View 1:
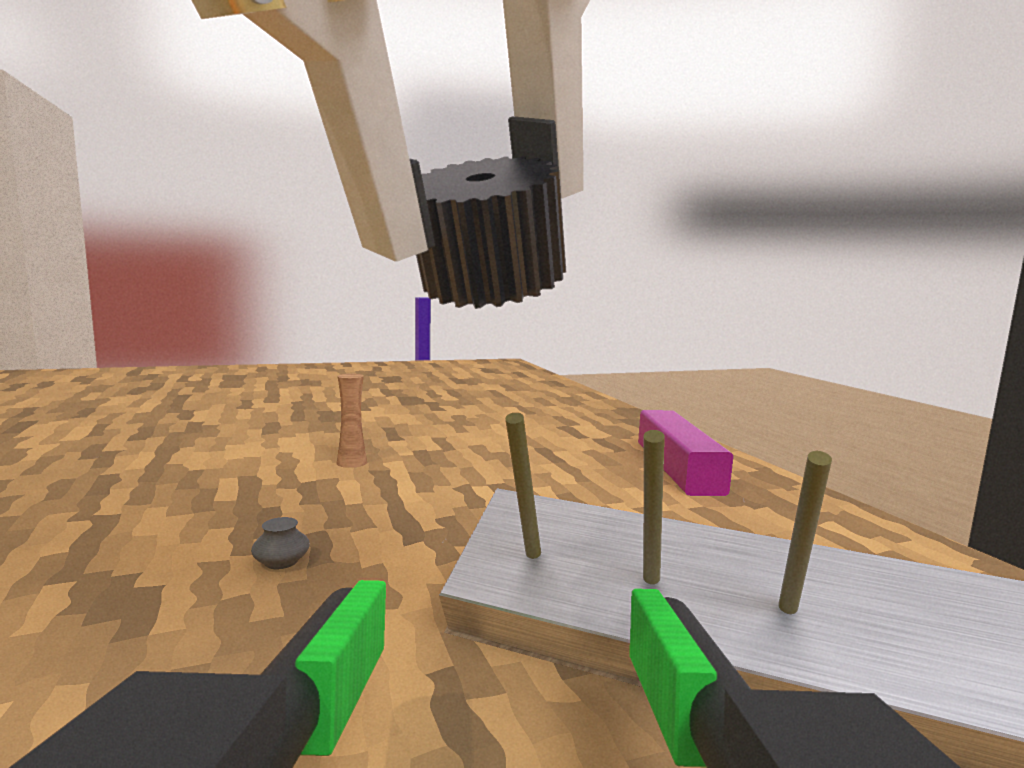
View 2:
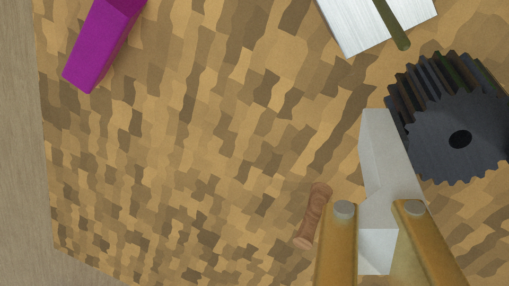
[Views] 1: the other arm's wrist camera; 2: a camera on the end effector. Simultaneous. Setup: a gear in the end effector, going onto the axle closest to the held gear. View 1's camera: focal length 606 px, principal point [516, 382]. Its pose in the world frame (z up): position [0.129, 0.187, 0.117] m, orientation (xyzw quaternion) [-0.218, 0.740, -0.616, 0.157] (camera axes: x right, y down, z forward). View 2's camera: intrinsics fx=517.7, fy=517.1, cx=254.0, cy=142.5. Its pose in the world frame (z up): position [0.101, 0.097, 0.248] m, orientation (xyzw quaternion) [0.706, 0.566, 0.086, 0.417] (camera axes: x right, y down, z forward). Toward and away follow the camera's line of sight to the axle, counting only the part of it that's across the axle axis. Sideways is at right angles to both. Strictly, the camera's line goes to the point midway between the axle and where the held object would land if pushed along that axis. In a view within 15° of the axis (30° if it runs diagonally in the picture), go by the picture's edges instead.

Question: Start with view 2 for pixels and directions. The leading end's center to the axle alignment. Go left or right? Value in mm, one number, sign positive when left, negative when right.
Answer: 0.6
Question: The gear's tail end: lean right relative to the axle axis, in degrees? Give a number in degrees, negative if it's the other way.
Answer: 0
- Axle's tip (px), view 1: [514, 417]
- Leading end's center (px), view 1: [494, 275]
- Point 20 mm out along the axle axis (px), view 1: [505, 355]
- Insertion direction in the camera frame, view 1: [0.11, 0.83, 0.55]
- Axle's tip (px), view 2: [404, 44]
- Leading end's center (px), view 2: [436, 98]
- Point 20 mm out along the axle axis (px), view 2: [417, 68]
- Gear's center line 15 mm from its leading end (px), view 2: [451, 124]
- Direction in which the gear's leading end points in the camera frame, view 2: [0.00, -0.57, 0.82]
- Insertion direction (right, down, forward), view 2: [0.00, -0.57, 0.82]
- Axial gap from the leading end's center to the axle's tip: 42.0 mm
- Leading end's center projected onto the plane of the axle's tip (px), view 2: [405, 43]
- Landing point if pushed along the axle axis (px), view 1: [514, 419]
